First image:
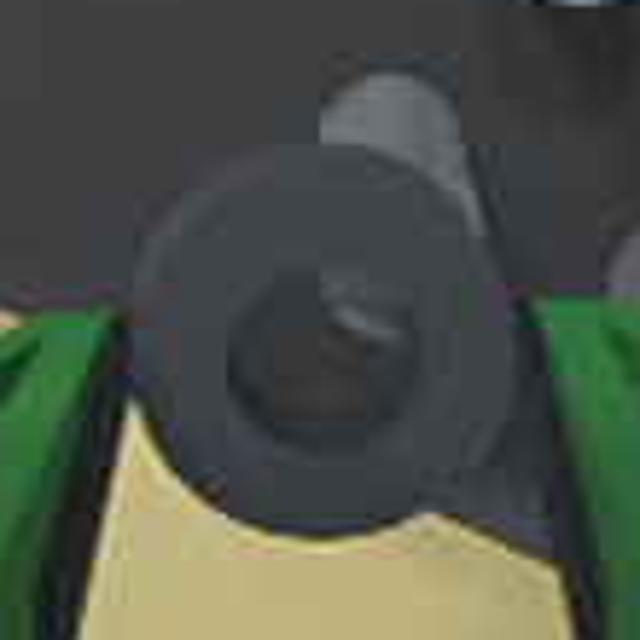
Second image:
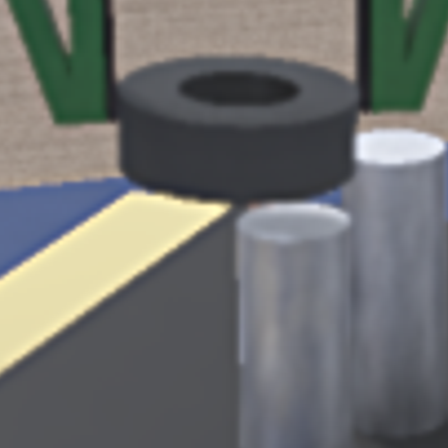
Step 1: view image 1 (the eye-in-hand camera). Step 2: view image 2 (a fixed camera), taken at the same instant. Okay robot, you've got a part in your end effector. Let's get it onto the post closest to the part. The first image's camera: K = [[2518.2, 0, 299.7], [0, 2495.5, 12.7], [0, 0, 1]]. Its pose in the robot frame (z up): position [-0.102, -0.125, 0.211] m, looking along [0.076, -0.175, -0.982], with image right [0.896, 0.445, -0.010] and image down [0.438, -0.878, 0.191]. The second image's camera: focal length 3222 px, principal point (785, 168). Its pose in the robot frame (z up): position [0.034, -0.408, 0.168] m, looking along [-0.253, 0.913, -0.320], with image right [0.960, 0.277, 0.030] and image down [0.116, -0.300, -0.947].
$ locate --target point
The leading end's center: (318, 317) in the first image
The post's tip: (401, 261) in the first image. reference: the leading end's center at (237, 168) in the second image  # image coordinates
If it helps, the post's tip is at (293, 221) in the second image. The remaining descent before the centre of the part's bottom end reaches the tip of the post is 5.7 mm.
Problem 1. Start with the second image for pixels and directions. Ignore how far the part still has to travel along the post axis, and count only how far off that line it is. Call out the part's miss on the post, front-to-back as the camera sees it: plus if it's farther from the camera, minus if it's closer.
-1.7 mm
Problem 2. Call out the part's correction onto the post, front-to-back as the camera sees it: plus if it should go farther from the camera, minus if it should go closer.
+1.7 mm
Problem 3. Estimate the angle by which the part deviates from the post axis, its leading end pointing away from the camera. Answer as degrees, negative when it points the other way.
0
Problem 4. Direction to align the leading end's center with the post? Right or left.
right
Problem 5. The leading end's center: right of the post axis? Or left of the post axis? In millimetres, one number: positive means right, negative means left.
-4.7
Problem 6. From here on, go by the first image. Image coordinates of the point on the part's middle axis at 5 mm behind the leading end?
(322, 346)
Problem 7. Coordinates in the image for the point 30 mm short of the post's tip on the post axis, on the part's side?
(420, 447)
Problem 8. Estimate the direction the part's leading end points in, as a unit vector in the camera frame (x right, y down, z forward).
[-0.03, -0.19, 0.98]
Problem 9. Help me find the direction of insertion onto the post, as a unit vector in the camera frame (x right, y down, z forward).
[0.01, -0.19, 0.98]
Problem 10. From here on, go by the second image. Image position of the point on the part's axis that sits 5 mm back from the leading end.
(238, 113)
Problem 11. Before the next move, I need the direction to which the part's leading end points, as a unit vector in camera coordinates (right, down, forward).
[-0.07, 0.95, 0.31]
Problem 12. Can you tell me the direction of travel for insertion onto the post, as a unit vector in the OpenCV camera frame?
[-0.03, 0.95, 0.32]
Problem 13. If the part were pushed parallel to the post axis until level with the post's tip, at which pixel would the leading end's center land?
(239, 229)
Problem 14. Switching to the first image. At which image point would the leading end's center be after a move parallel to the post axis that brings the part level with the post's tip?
(318, 287)
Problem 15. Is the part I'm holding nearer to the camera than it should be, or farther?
It's farther than it should be.
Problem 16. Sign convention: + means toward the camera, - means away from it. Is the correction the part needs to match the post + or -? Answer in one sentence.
The correction is +.
